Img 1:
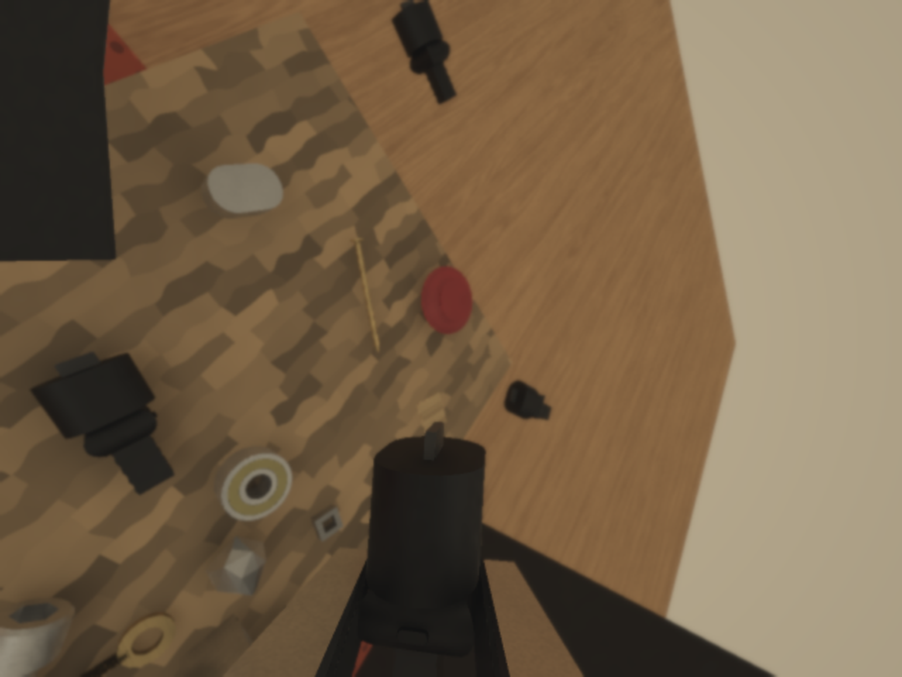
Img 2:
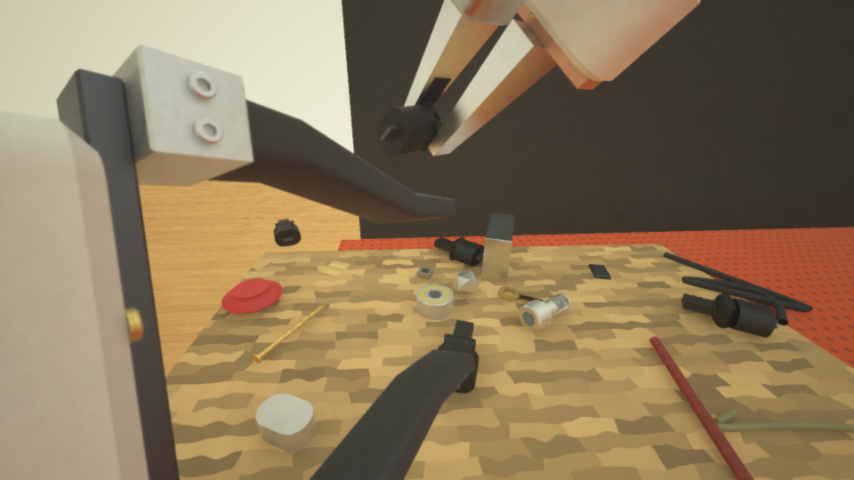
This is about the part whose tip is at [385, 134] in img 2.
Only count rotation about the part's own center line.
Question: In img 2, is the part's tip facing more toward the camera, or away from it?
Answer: toward

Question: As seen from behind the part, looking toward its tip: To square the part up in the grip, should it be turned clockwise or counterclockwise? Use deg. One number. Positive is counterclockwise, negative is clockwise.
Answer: -7
